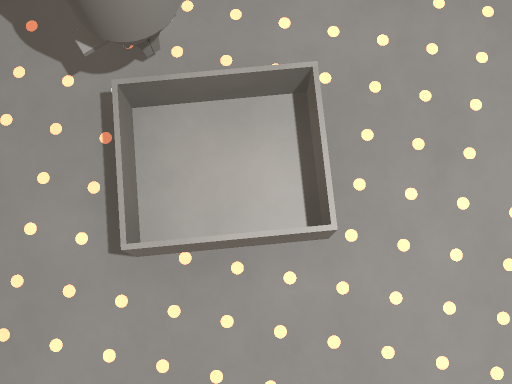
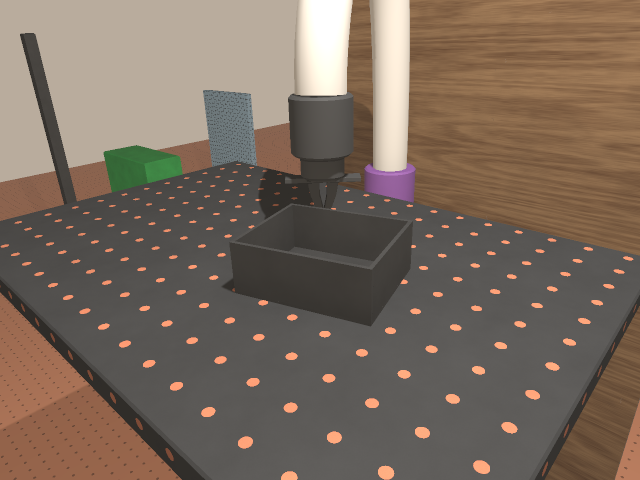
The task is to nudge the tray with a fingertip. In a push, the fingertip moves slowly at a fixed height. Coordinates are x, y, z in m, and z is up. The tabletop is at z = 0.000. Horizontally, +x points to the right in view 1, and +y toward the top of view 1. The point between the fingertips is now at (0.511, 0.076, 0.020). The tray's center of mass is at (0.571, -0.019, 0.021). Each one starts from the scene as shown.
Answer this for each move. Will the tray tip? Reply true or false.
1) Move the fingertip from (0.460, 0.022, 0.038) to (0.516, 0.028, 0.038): false
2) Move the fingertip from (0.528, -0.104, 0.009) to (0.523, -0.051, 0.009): false
